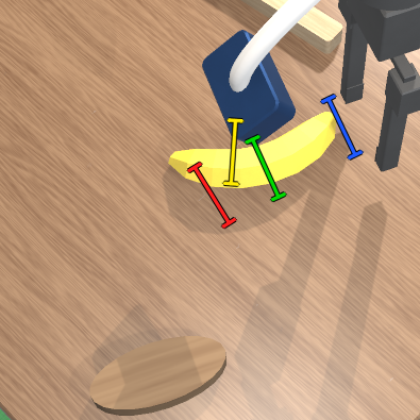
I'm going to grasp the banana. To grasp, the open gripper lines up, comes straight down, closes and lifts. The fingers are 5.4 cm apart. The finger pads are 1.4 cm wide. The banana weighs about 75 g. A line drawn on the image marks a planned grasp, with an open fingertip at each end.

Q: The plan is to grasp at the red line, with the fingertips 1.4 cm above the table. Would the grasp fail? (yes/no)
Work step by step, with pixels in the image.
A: Open fingertips: (194, 167) and (229, 222)
Way in: a finger hits the banana at (201, 156).
Answer: yes
